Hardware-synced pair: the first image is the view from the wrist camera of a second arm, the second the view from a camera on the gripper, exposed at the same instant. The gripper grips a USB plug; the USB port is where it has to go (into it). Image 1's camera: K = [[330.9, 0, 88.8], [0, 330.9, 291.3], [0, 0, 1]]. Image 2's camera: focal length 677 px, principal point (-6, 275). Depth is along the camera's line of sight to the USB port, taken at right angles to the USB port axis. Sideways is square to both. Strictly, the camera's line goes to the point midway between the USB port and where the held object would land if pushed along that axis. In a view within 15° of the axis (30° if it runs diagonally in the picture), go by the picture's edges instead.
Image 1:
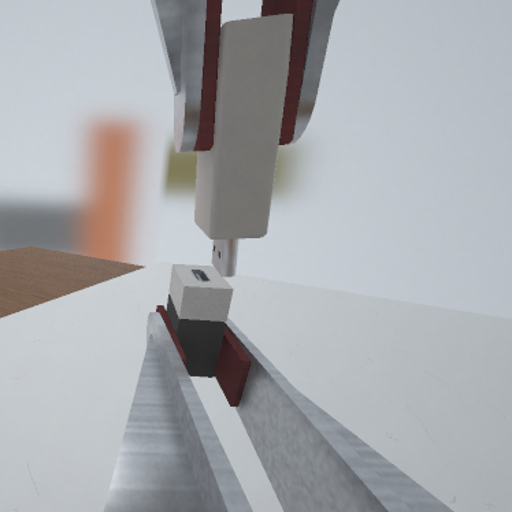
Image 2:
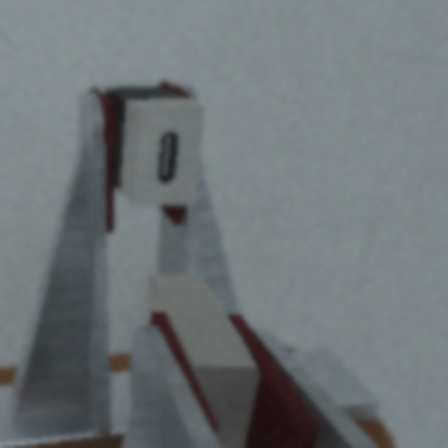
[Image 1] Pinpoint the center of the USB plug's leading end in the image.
(222, 269)
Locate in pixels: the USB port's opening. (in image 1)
(200, 275)
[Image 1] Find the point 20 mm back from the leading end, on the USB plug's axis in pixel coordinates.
(233, 144)
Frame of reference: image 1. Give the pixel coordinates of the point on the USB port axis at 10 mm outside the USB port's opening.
(207, 234)
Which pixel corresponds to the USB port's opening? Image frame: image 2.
(168, 157)
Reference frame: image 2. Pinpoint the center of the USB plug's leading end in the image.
(160, 294)
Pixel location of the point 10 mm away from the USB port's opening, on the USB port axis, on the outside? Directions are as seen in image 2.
(189, 173)
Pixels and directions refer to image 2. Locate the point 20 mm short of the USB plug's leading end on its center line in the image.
(190, 356)
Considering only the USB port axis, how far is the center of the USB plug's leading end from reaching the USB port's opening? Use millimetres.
8.3 mm
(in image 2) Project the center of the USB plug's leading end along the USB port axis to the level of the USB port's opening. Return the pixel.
(145, 274)
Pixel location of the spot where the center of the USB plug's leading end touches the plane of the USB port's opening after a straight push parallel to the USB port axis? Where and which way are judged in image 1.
(214, 312)
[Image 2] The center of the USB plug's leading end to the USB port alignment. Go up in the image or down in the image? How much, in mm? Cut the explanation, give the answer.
21.0 mm up
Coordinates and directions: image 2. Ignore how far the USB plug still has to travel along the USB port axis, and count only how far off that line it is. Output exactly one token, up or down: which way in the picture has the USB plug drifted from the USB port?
down
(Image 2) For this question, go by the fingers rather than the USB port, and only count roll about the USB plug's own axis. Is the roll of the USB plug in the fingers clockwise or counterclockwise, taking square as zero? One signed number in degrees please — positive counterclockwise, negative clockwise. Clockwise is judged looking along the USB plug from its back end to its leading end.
0
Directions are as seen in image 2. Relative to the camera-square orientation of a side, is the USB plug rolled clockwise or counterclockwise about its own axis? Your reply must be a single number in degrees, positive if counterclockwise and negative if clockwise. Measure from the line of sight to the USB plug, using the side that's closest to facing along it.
-29
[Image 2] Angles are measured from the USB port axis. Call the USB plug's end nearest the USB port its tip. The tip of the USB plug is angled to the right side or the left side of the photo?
It is angled to the right side.
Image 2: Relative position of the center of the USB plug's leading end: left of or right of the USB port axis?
Left
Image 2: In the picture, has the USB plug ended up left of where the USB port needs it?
Yes
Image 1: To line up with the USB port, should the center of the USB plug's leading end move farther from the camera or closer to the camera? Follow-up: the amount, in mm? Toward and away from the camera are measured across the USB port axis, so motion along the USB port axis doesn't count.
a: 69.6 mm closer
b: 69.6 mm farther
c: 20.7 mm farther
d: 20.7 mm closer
c
